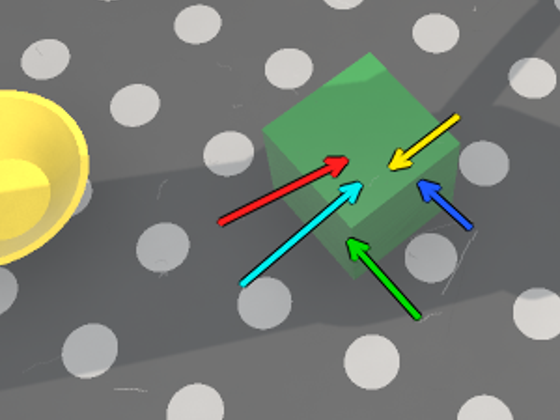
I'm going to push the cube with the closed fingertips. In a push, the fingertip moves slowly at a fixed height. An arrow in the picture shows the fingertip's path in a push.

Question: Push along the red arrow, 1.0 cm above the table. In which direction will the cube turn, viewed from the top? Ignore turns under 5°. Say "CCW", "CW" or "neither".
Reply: CW
